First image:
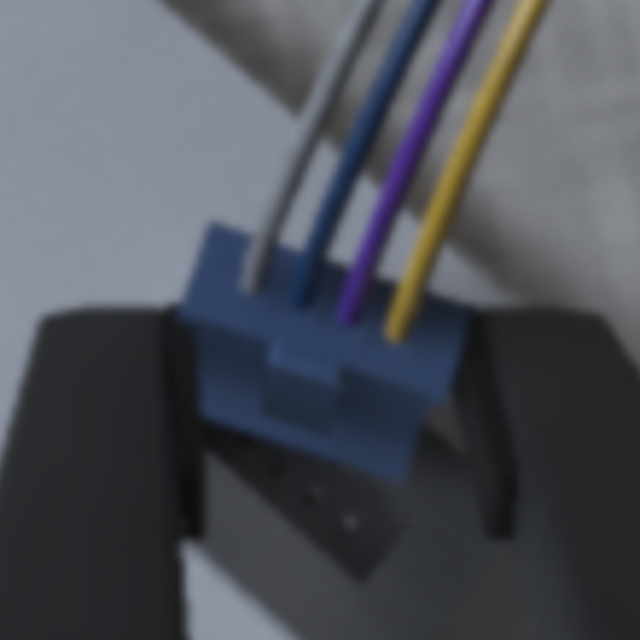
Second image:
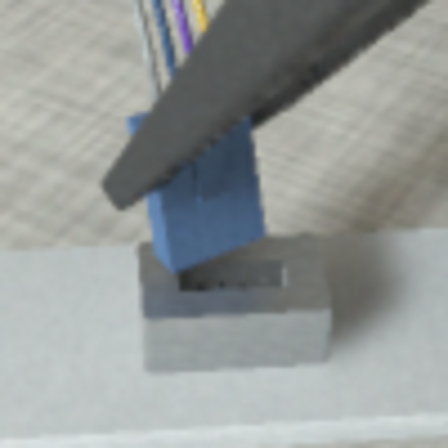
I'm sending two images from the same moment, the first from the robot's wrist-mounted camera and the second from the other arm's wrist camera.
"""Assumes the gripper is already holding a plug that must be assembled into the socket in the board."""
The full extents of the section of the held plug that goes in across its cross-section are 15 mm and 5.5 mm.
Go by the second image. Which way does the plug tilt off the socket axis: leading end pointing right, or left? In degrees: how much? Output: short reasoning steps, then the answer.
Leading end at [211, 247]
10 mm back along its center line: [202, 186]
If it were straight, that would be at [211, 190]
The difference has a component of 9.8 px left
At about 7.25 px/mm, that's 9.8 / 7.25 = 1.4 mm
Its top leans asin(1.4 / 10) = 8° that way, so its leading end points right
So: Right, 8°

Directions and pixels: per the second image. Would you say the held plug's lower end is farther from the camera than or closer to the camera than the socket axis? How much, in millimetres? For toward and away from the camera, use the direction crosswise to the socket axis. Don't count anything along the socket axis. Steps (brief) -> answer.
Leading end at [211, 247], socket at [232, 275]
Gap along the axis ≈ 2.5 mm
Pushed straight in, it lands at [211, 261]
Its miss has a component of 13.6 px farther from the camera
Scale that way ≈ 4.64 px/mm
Offset = 13.6 / 4.64 = 2.9 mm
So: Farther, 2.9 mm

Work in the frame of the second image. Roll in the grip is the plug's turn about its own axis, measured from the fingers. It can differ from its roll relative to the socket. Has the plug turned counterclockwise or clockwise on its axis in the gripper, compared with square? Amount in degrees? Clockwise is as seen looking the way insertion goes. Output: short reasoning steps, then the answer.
Across its leading end, its midline runs from [163, 265] to [257, 229]
Square in the fingers, that would run from [174, 272] to [246, 222]
So it's rolled about 19° clockwise
So: Clockwise, 19°

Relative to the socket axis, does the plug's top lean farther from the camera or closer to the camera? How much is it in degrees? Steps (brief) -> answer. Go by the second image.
If it were straight, the plug would be seen about 51° from end-on
It's seen about 57° from end-on
Its top leans 57 - 51 = 6° farther from the camera, so its leading end points closer to the camera
So: Farther, 6°

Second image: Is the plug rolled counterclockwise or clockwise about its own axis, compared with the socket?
Counterclockwise

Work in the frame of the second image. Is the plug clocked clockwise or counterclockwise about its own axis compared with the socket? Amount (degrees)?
Counterclockwise, 22°
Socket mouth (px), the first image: [301, 476]
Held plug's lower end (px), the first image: [305, 409]
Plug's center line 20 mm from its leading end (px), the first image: [323, 320]
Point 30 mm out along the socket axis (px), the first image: [336, 437]
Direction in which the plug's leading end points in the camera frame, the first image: [0.02, 0.37, 0.93]
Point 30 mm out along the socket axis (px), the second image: [235, 97]
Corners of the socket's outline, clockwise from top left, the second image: [176, 264], [283, 258], [289, 285], [179, 291]
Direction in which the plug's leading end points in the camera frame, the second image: [0.13, 0.90, 0.42]
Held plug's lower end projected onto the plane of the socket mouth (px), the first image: [303, 413]
